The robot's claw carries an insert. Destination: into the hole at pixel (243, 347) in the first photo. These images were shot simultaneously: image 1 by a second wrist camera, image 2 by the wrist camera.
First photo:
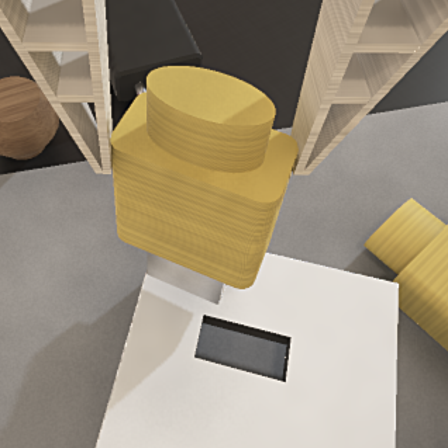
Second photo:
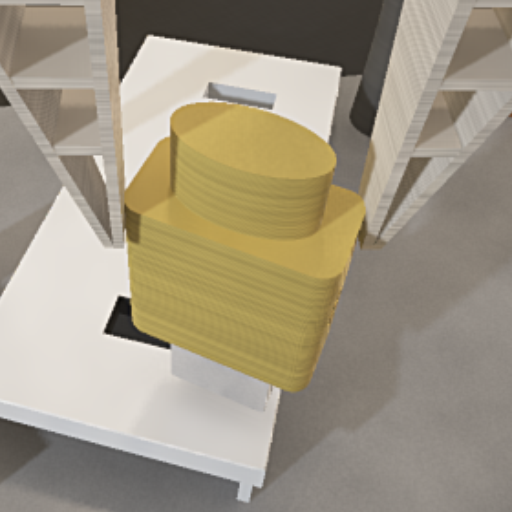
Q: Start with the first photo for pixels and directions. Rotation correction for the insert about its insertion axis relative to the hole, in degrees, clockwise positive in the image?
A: -10
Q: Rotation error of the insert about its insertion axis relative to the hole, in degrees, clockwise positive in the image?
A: +10
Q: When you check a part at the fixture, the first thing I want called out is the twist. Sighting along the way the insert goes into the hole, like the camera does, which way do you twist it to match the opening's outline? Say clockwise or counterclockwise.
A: counterclockwise
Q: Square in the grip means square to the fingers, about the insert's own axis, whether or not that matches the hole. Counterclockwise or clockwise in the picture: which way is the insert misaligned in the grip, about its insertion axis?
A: clockwise
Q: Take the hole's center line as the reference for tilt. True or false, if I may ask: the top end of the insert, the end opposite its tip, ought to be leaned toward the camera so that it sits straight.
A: True
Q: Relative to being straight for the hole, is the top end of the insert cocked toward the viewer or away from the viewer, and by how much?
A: Away from the viewer, 5°
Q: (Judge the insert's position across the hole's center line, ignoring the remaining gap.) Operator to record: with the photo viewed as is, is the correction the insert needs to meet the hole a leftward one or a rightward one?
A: Rightward
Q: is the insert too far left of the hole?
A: yes
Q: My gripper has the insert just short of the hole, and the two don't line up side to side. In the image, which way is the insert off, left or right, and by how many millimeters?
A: Left, 19.8 mm
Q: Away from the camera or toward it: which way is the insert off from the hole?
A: away
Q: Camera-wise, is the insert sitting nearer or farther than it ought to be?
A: farther
